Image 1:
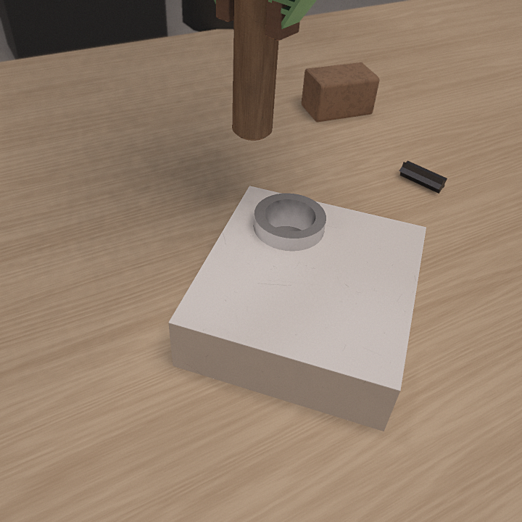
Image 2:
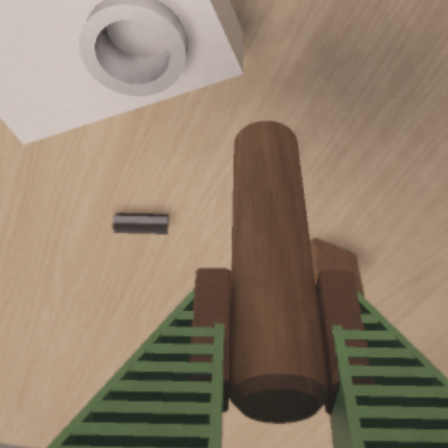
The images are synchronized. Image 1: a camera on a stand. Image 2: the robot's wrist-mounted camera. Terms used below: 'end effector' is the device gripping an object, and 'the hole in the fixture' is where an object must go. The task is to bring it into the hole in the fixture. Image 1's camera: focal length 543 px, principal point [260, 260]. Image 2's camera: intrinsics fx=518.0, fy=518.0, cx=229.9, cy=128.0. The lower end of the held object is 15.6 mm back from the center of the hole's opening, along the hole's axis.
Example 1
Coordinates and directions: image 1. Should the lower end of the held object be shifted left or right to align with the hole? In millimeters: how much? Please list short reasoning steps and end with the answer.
Tip at [252, 132], hole at [290, 214]
Gap along the axis ≈ 15.6 mm
Pushed straight in, it lands at [250, 161]
Its miss has a component of 43.3 px left
Scale that way ≈ 2.22 px/mm
Offset = 43.3 / 2.22 = 19.5 mm
Final answer: 19.5 mm right

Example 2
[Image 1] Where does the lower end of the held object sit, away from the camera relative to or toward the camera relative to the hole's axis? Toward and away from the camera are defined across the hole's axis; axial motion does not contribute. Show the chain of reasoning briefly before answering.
Image 1: tip at [252, 132], hole at [290, 214]
Image 2: tip at [265, 141], hole at [132, 53]
Let g be the gap along the axis, d the offset away from image 1's camera, and s the offset to the right in image 1
s ≈ -19.5 mm
In image 1 it looks 35.4 mm out along the axis: 0.79 g + 0.62 d + 0.03 s = 35.4
In image 2 it looks 42.9 mm across the axis (right is positive): 0.84 d - 0.54 s = 42.9
Solving: g = 15.3 mm, d = 38.5 mm
Final answer: away
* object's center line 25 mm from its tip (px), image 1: [254, 79]
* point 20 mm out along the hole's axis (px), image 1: [294, 175]
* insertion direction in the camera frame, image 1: [-0.05, 0.73, 0.69]
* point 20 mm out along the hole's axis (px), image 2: [120, 94]
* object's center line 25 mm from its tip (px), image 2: [268, 206]
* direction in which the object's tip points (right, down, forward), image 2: [0.02, -0.64, 0.77]
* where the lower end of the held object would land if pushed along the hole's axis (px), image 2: [263, 108]

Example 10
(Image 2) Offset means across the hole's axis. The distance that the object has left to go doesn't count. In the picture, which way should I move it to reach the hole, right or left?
left

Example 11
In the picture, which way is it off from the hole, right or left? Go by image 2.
right
